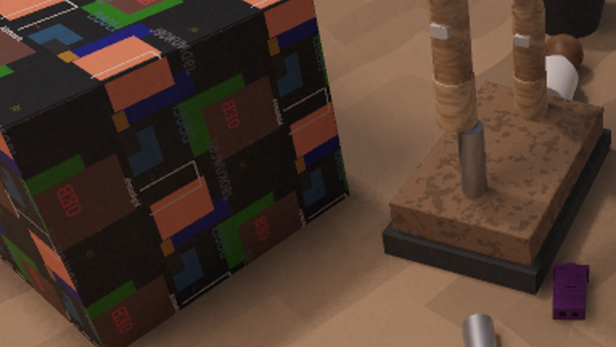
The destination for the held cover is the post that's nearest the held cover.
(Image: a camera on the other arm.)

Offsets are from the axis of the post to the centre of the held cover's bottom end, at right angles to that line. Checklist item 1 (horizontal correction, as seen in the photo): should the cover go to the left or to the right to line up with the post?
Right
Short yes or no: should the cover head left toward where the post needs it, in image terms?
No
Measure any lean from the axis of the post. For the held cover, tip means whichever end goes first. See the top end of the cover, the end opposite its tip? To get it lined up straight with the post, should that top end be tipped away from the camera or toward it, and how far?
Toward the camera, 6 degrees.
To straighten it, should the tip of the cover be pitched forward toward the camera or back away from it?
The tip should be pitched back away from the camera.
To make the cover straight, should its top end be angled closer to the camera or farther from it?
It should be angled closer to the camera.
